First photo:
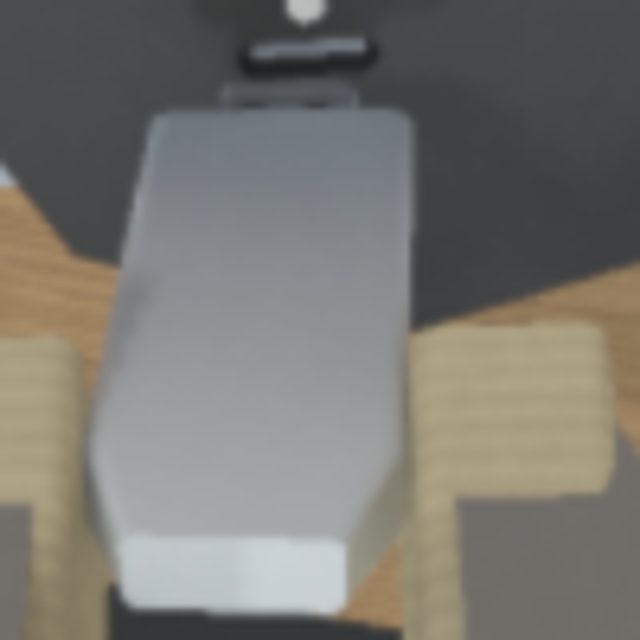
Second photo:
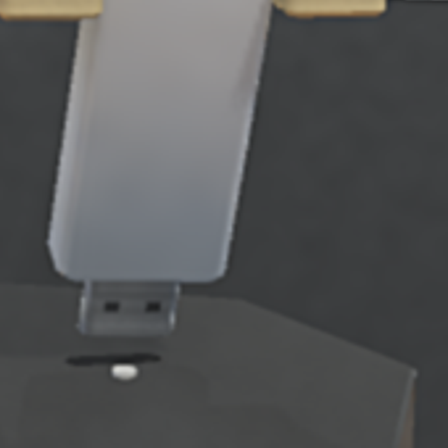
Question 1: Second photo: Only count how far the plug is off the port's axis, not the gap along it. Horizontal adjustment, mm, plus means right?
-0.9 mm
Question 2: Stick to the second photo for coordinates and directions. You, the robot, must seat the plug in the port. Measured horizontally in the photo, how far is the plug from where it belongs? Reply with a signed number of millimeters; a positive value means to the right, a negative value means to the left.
+0.9 mm
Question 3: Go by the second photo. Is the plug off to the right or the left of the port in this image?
The right
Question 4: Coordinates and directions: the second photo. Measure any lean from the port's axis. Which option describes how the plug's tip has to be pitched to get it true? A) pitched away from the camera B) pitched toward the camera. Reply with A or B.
B
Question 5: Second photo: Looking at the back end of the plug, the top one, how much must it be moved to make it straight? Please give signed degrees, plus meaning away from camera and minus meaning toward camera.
+16°
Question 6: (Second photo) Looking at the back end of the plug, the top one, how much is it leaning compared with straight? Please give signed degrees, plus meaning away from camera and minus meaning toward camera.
-16°
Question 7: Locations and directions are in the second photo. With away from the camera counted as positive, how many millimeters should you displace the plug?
-1.2 mm
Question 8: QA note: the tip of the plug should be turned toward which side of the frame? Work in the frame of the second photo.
Right
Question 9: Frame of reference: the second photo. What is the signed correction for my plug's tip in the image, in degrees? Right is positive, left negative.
6°
